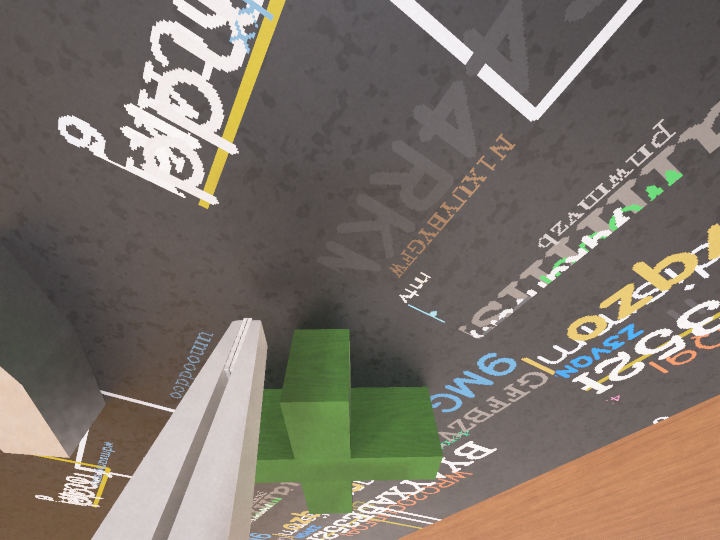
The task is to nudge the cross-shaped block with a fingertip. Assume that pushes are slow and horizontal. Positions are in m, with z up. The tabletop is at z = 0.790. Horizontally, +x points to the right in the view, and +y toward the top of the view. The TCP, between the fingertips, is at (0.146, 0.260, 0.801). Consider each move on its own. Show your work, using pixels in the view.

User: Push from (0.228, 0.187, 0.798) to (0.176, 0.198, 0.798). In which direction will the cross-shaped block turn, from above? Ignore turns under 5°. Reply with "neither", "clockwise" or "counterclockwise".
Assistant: Center of mass: (326, 432)
Path: (461, 431) to (351, 421)
Looking along the push, its line passes 0.001 m left of the center of mass.
That leaves almost no lever to turn it.
Answer: neither

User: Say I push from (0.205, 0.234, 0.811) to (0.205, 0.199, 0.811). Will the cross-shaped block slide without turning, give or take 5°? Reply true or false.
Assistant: Center of mass: (326, 432)
Path: (431, 401) to (419, 448)
Looking along the push, its line passes 0.039 m left of the center of mass.
Pushing on the left turns it clockwise.
Answer: false

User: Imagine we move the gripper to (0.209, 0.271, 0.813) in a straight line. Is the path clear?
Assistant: Path of the gripper's tip: (252, 330) to (465, 331)
Height above the table: 0.011 m to 0.023 m
Nothing is in the way.
Answer: Yes

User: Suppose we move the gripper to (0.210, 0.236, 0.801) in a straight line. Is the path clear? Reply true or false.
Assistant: Path of the gripper's tip: (252, 330) to (438, 373)
Height above the table: 0.011 m to 0.011 m
After 0.016 m, a finger hits the cross-shaped block at (279, 402).
Answer: false

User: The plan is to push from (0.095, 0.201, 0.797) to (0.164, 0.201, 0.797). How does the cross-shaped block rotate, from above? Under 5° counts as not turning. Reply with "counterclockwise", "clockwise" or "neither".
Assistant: Center of mass: (326, 432)
Path: (165, 417) to (322, 415)
The line of the push goes through the center of mass.
That leaves almost no lever to turn it.
Answer: neither

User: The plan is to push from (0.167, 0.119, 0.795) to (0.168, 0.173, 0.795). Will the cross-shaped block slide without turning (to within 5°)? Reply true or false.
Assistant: Center of mass: (326, 432)
Path: (338, 484) to (334, 440)
Looking along the push, its line passes 0.001 m right of the center of mass.
That leaves almost no lever to turn it.
Answer: true

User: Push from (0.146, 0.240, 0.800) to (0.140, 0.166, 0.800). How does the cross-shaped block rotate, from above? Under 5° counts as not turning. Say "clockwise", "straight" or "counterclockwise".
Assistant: Center of mass: (326, 432)
Path: (265, 366) to (278, 458)
Looking along the push, its line passes 0.024 m right of the center of mass.
Pushing on the right turns it counterclockwise.
Answer: counterclockwise

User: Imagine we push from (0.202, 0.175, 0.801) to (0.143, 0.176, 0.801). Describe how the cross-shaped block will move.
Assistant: Center of mass: (326, 432)
Path: (403, 449) to (282, 452)
Looking along the push, its line passes 0.025 m left of the center of mass.
Pushing on the left turns it clockwise.
Answer: It slides, and turns clockwise by about 40° (seen from above).
